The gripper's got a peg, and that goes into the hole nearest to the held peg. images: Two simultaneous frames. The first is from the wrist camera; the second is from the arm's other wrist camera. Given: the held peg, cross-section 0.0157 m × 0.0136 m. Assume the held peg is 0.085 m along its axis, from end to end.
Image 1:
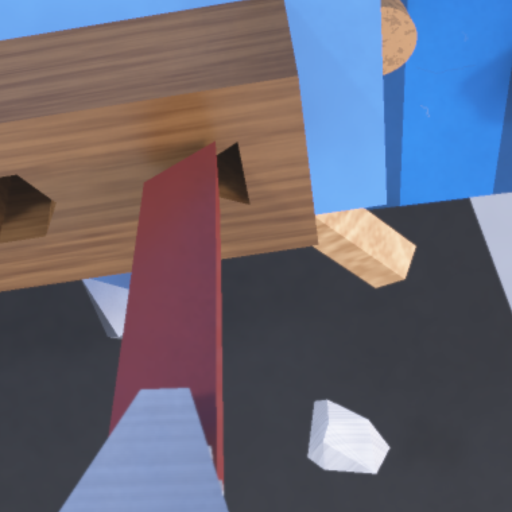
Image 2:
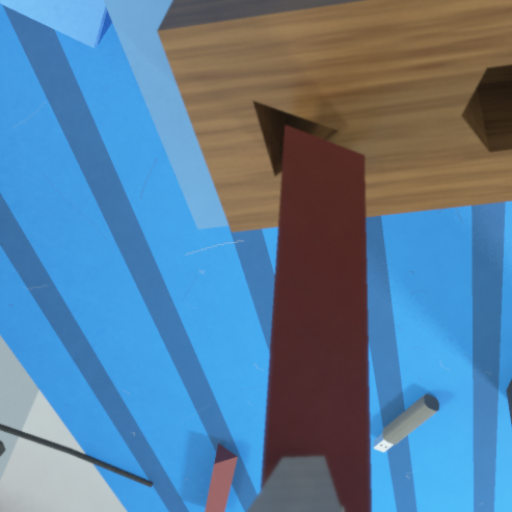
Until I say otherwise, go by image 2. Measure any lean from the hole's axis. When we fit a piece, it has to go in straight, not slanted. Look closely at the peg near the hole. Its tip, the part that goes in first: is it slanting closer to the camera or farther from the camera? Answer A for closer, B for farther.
A

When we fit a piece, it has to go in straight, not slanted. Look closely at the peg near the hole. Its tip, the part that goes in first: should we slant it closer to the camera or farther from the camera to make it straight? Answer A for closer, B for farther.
B

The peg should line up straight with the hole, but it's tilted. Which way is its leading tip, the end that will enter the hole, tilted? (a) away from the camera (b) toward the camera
b

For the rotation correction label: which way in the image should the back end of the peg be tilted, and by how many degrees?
Left, 4°

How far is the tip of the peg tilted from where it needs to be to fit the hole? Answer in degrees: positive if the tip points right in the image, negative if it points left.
-4°

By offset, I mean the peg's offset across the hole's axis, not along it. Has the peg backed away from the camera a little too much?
Yes

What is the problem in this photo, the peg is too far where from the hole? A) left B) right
B

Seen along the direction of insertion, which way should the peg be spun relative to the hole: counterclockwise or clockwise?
It should be spun counterclockwise.

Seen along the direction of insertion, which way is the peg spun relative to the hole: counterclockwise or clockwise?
It's spun clockwise.

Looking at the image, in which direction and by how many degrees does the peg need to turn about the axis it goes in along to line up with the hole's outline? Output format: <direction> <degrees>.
counterclockwise 7
